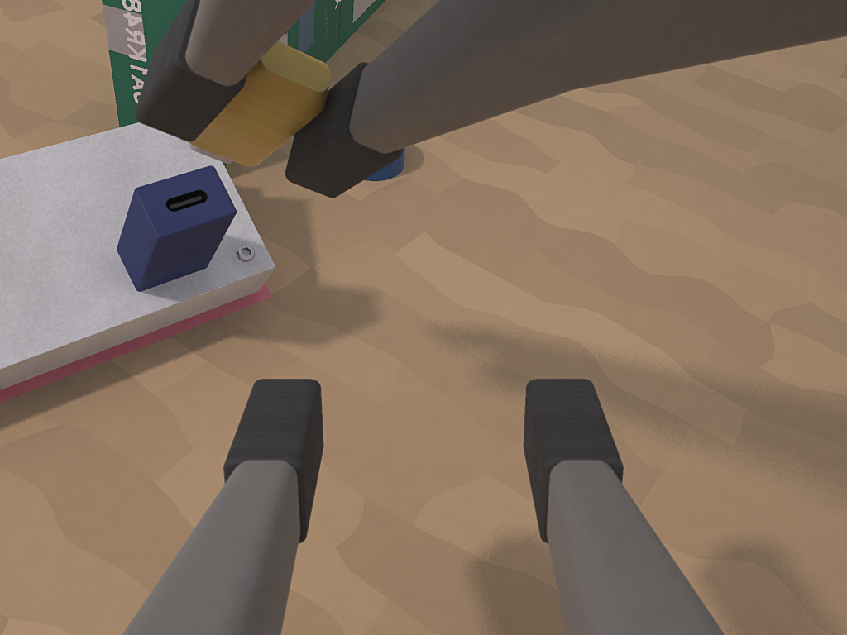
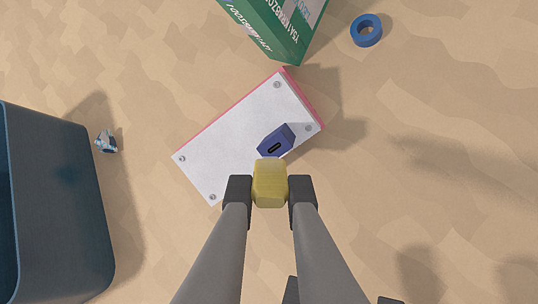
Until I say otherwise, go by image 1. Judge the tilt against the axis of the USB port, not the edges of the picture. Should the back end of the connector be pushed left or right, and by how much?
Left, 9°
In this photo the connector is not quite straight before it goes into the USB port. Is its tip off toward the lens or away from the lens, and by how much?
Away from the lens, 8°
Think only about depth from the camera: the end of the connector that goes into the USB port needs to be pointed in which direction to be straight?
Toward the camera
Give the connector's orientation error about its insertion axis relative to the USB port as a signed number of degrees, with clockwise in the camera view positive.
38°
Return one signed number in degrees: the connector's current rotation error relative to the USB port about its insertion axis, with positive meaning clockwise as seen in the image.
38
